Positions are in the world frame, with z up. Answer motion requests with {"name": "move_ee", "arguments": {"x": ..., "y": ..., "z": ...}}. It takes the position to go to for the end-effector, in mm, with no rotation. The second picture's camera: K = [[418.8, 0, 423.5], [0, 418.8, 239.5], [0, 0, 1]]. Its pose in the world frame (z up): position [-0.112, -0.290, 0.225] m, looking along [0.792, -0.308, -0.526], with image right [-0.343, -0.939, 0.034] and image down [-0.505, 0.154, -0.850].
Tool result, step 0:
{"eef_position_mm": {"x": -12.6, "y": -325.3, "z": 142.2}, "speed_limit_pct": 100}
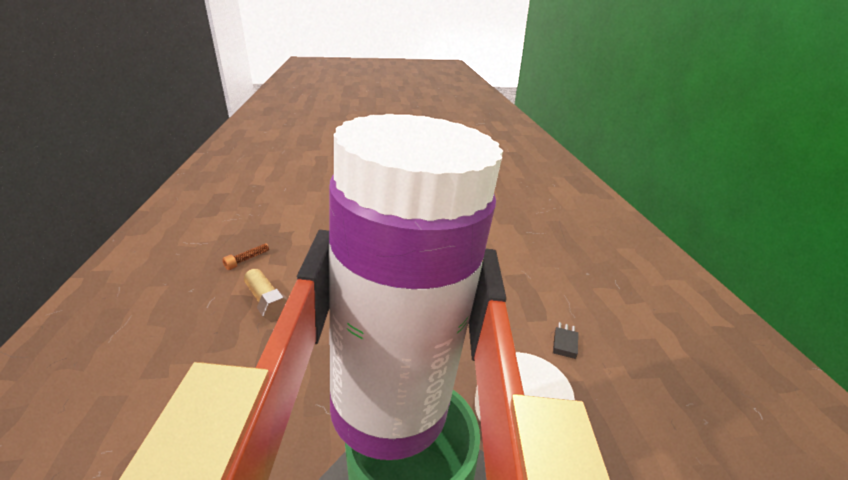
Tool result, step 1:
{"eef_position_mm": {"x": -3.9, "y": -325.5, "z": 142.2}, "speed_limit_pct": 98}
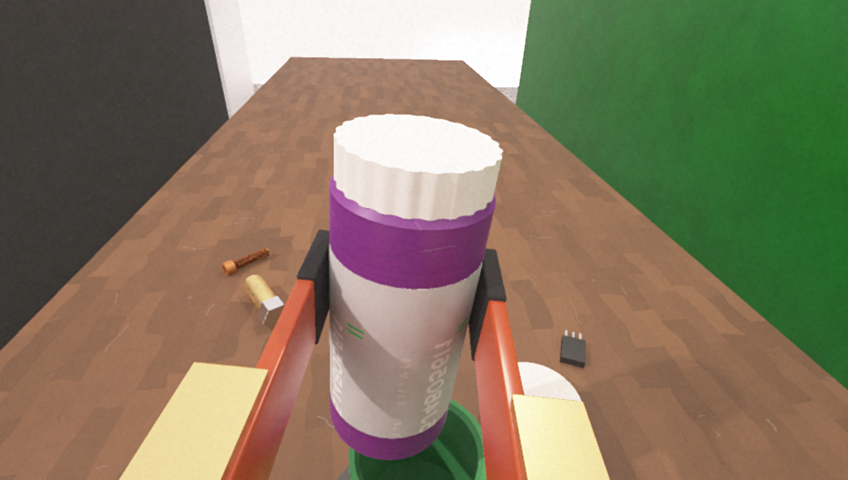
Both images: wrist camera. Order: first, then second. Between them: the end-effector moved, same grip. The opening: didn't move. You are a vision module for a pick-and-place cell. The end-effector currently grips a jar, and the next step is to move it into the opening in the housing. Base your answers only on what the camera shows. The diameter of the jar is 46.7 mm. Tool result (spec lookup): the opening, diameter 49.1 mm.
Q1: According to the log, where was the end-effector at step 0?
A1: {"x": -12.6, "y": -325.3, "z": 142.2}
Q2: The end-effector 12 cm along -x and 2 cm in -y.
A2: {"name": "move_ee", "arguments": {"x": -123.9, "y": -345.5, "z": 142.2}}
